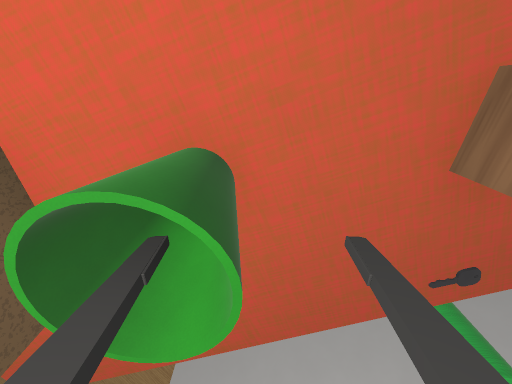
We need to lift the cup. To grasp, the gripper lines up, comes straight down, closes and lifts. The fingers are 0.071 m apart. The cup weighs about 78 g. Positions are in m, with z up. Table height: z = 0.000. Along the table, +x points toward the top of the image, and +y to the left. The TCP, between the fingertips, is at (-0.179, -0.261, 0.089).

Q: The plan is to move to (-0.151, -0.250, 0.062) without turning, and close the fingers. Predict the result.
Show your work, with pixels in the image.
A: Open fingertips: (157, 155) and (311, 155)
Their height above the table: 0.062 m
Way in: a finger hits the cup at (94, 191).
Answer: A finger hits the cup on the way in.

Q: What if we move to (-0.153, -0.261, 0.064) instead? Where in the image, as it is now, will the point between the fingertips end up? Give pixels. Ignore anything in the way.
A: (257, 160)

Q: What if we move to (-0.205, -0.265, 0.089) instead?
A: (265, 288)
